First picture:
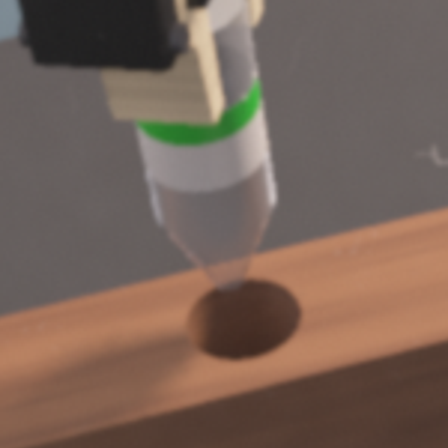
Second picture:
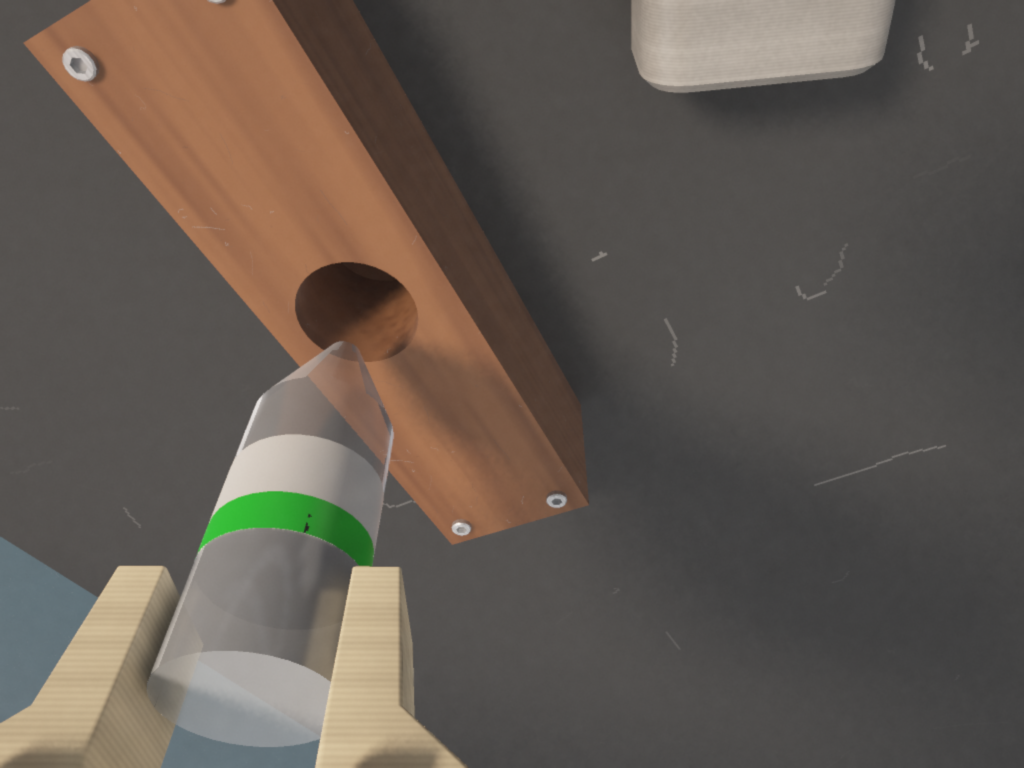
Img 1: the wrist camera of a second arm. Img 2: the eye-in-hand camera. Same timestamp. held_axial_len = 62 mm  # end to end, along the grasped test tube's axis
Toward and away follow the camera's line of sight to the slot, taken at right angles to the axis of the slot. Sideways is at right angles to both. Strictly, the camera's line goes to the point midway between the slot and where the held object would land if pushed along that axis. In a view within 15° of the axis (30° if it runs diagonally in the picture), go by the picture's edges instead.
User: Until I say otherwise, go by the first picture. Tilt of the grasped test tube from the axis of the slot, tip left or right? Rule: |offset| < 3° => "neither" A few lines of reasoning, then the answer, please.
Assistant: Tip at [229, 280]
30 mm back along its center line: [206, 154]
If it were straight, that would be at [204, 153]
The difference has a component of 1.7 px right
At about 5.84 px/mm, that's 1.7 / 5.84 = 0.3 mm
Its back end leans asin(0.3 / 30) = 1° that way, so its tip points left
Final answer: neither

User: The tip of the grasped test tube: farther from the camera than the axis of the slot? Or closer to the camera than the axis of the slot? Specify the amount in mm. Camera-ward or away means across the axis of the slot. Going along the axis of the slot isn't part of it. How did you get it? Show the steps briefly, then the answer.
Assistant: The first picture: tip at [229, 280], slot at [243, 318]
The second picture: tip at [344, 353], slot at [356, 314]
Let g be the gap along the axis, d the offset away from the first picture's camera, and s the offset to the right in the first picture
s ≈ -1.3 mm
In the first picture it looks 7.4 mm out along the axis: 0.72 g + 0.69 d = 7.4
In the second picture it looks -0.1 mm across the axis (right is positive): -0.74 d - 0.67 s = -0.1
Solving: g = 9.0 mm, d = 1.3 mm
Final answer: Farther, 1.3 mm

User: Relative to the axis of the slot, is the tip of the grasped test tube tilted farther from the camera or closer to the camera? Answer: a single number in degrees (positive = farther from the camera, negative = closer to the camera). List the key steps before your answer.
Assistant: If it were straight, the grasped test tube would be seen about 48° from end-on
It's seen about 47° from end-on
Its back end leans 48 - 47 = 1° closer to the camera, so its tip points farther from the camera
Final answer: 1

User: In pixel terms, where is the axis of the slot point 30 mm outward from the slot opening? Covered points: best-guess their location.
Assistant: [220, 196]

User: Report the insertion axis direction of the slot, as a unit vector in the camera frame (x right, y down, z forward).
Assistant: [0.09, 0.77, 0.63]

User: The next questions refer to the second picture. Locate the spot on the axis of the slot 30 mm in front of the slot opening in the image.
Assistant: [322, 433]

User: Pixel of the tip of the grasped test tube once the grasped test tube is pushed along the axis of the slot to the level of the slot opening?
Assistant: [353, 322]

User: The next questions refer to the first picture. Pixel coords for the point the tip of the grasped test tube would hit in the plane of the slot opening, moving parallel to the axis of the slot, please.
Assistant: [235, 315]
